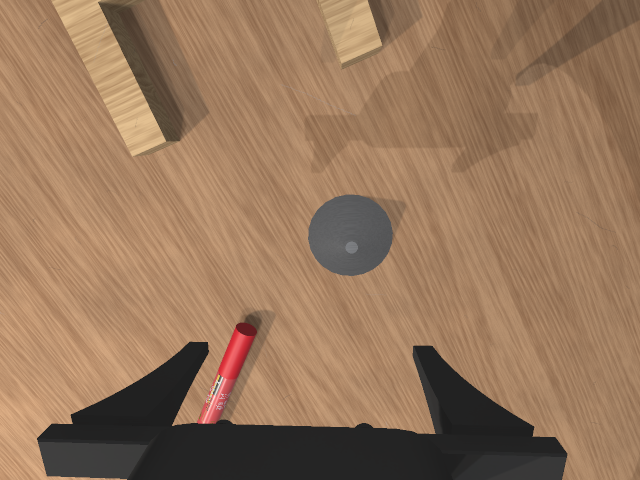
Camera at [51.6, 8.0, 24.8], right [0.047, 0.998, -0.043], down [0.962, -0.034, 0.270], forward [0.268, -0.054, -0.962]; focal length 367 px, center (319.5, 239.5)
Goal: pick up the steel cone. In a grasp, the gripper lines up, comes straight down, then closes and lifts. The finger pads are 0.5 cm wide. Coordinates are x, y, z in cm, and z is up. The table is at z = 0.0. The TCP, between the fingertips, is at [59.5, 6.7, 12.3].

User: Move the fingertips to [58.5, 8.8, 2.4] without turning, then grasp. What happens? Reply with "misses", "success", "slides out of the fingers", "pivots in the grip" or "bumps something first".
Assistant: slides out of the fingers
